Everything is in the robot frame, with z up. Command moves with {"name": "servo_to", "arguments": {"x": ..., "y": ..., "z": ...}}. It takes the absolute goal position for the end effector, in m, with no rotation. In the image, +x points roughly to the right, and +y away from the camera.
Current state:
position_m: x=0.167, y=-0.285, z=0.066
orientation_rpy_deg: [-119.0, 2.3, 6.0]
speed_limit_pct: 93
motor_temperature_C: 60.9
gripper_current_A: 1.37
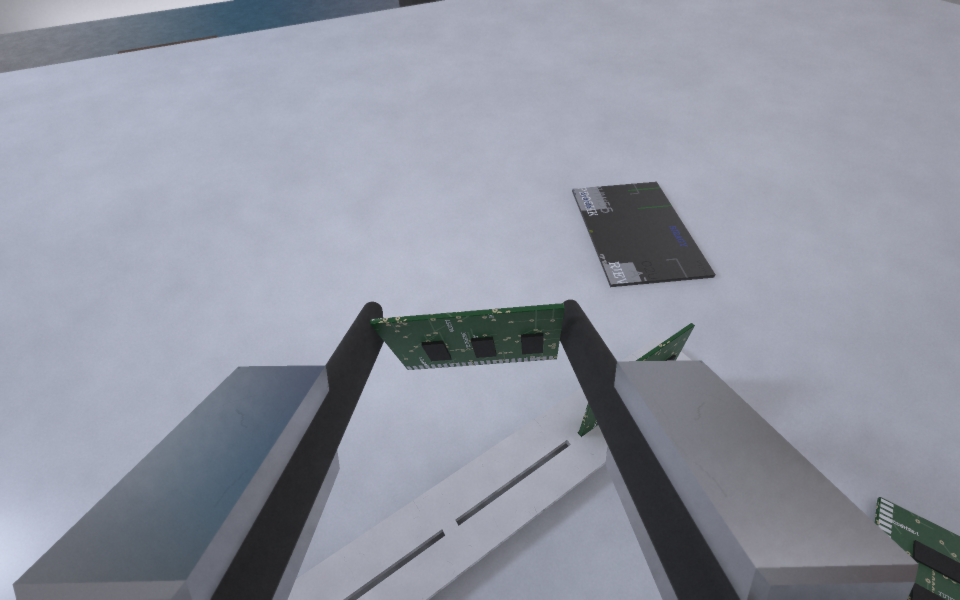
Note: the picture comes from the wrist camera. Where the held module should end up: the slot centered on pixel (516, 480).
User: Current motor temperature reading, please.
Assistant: 60.9 C
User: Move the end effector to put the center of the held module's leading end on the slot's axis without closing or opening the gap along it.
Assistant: {"name": "servo_to", "arguments": {"x": 0.180, "y": -0.309, "z": 0.066}}
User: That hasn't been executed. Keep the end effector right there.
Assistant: {"name": "servo_to", "arguments": {"x": 0.167, "y": -0.285, "z": 0.066}}
